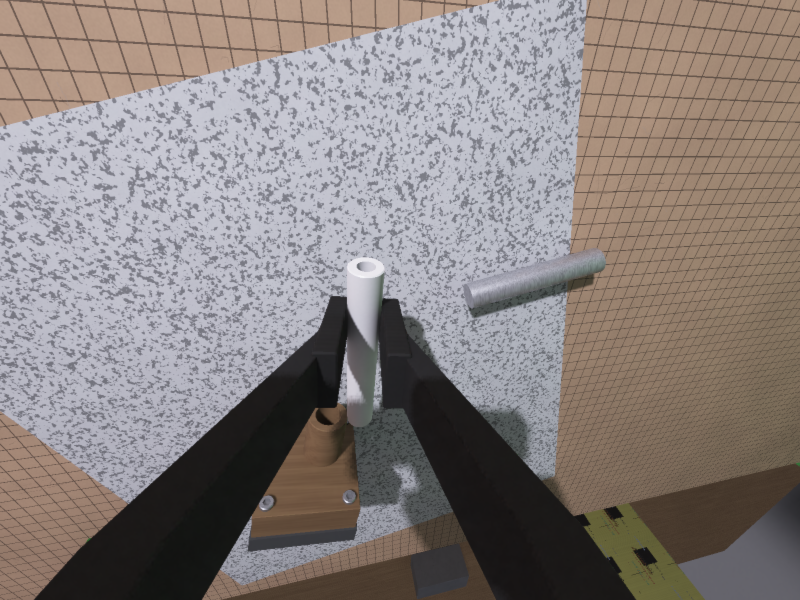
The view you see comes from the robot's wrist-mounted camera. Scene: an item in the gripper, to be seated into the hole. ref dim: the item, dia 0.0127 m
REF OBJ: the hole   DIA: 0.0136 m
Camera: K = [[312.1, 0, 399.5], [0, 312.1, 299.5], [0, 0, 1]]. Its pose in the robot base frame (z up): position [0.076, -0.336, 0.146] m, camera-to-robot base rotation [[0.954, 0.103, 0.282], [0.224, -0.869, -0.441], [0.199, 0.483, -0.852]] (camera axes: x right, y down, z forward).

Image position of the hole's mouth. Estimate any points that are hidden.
x=328, y=414
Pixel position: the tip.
x=359, y=415
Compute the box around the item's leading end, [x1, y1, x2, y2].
[347, 404, 372, 427]
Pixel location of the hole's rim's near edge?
x=325, y=425
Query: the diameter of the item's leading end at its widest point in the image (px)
25
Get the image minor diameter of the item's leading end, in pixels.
22
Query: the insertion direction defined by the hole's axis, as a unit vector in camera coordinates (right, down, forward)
[-0.22, 0.87, 0.44]
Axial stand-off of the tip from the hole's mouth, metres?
0.009 m
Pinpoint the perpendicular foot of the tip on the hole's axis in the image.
x=330, y=402
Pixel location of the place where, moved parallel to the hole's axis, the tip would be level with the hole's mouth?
x=356, y=427
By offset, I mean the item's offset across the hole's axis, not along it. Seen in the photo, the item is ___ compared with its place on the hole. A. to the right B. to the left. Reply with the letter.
A
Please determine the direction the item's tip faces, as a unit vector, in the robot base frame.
[0.15, -0.97, -0.16]
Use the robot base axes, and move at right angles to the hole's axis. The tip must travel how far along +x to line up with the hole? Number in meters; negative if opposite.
-0.015
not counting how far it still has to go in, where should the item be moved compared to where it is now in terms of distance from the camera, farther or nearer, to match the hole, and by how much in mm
farther, 5 mm
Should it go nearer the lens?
No
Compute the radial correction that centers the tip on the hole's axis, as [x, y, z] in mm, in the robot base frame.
[-14.6, 0.0, -8.4]
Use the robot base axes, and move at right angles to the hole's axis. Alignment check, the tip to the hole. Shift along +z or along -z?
-z
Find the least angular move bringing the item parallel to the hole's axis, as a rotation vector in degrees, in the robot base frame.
[-9, 0, -9]
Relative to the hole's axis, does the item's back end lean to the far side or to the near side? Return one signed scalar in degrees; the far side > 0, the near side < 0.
-11
